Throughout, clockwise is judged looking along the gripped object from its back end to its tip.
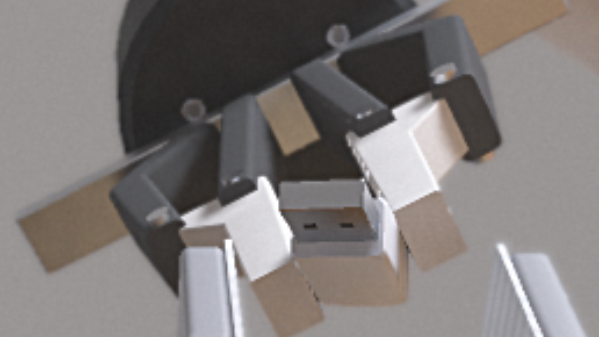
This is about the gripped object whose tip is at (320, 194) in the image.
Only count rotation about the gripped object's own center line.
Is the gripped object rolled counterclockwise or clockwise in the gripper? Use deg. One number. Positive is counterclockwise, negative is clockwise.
+27
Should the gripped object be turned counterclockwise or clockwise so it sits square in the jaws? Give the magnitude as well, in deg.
27° clockwise
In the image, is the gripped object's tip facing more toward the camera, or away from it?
Toward
